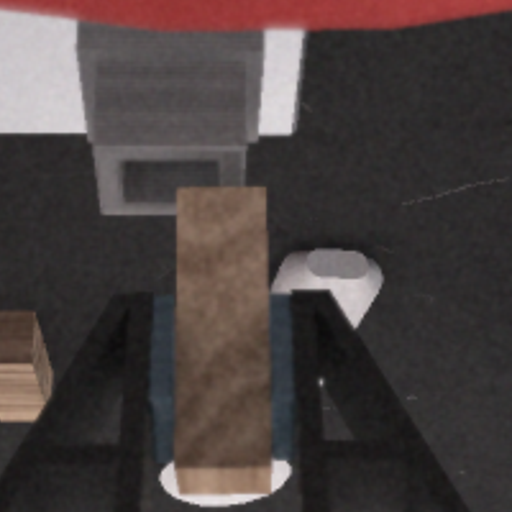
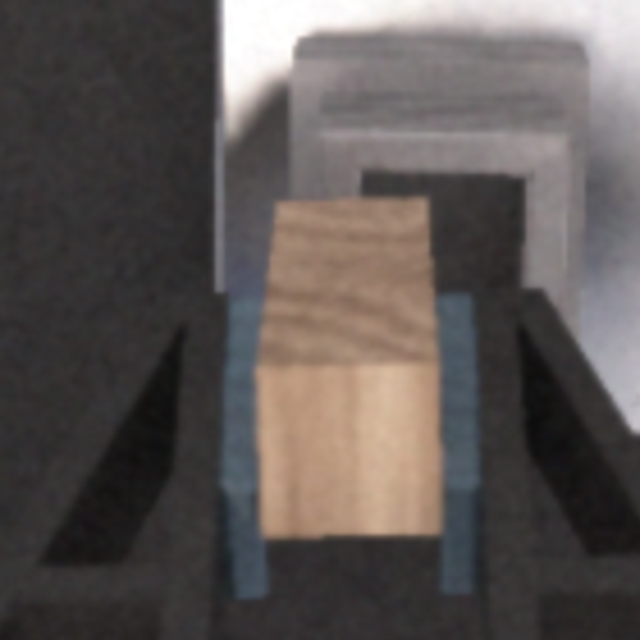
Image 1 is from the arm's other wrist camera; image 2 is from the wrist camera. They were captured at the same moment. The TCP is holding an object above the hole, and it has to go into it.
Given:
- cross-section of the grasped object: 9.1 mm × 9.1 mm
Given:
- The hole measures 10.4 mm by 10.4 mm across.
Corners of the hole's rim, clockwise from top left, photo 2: [360, 173], [527, 176], [521, 335], [357, 332]
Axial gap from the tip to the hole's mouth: 2.7 mm
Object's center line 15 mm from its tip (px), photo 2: [351, 353]
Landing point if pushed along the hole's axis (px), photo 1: [222, 183]

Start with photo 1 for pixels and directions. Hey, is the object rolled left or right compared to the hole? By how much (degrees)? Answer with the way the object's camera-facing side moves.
2 degrees left
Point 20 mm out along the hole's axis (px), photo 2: [451, 365]

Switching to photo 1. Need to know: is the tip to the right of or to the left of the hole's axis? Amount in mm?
5.5 mm right

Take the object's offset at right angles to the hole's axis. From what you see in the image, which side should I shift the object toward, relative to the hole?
The left
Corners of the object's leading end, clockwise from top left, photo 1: [177, 187], [265, 186], [265, 224], [181, 226]
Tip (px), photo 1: [222, 206]
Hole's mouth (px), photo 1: [170, 184]
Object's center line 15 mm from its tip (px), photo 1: [223, 340]
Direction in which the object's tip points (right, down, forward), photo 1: [-0.01, -0.88, 0.48]
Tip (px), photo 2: [353, 270]
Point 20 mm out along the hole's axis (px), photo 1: [168, 362]
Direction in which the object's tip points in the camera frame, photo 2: [-0.01, -0.22, 0.97]
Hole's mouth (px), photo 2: [441, 255]
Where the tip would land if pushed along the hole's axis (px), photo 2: [353, 257]

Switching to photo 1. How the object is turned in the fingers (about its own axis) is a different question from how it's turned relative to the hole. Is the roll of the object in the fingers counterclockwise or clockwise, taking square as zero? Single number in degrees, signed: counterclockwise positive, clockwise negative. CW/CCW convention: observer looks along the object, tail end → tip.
0
